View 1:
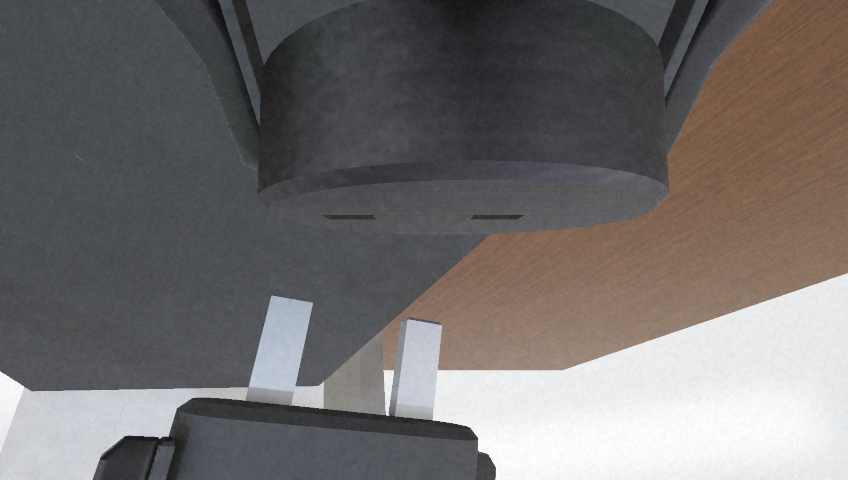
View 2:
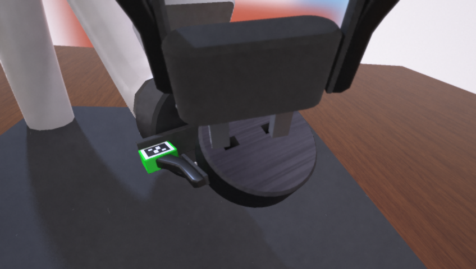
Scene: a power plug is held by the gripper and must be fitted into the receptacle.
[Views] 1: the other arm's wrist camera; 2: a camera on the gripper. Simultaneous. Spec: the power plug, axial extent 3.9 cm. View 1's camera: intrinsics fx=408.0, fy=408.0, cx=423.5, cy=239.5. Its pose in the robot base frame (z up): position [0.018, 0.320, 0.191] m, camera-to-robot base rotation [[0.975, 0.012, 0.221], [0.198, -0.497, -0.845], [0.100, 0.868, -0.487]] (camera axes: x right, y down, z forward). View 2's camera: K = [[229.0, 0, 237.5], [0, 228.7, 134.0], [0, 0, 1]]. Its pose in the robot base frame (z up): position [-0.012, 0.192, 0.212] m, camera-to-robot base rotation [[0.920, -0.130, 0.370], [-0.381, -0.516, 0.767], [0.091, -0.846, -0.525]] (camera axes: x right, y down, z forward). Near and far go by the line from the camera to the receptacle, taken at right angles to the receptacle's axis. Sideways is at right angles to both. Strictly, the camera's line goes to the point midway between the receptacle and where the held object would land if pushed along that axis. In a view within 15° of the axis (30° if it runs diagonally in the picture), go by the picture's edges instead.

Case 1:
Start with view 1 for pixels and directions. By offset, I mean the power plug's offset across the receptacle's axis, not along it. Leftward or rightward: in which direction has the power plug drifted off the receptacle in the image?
Leftward
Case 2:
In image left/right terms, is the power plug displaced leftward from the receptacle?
Yes
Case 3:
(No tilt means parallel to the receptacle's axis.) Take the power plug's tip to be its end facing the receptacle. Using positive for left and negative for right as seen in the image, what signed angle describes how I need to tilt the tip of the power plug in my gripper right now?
8°
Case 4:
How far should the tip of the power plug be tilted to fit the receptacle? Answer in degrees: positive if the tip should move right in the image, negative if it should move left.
-8°
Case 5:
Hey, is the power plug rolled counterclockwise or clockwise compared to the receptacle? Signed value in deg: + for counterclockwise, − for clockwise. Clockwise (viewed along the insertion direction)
-19
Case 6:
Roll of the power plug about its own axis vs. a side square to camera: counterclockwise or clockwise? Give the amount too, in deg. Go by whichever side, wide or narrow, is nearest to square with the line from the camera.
clockwise, 10 degrees
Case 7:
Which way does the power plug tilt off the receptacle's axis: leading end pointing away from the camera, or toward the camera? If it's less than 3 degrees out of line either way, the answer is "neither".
away
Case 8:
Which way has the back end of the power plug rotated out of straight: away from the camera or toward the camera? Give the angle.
Toward the camera, 15°
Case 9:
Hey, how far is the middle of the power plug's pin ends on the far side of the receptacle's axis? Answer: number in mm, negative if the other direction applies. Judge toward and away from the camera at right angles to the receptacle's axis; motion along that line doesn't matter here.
8.7
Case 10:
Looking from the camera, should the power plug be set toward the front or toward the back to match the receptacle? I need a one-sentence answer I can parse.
It should be set toward the front.
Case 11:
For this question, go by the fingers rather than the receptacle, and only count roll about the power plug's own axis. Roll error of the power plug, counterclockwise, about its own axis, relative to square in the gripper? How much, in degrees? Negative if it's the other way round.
13
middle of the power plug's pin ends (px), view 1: (360, 309)
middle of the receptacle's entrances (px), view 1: (423, 217)
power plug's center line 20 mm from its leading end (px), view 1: (337, 441)
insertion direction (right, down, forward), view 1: [0.00, -1.00, 0.08]
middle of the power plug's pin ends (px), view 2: (249, 139)
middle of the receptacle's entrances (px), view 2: (250, 134)
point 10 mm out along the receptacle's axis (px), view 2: (257, 122)
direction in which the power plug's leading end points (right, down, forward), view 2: [0.00, 0.69, 0.72]
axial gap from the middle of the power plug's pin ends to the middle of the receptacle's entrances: 14.6 mm
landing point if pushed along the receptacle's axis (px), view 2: (239, 157)
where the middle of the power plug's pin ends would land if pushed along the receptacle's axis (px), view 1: (361, 223)
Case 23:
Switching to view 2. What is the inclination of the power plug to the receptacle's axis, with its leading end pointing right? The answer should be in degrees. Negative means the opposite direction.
17
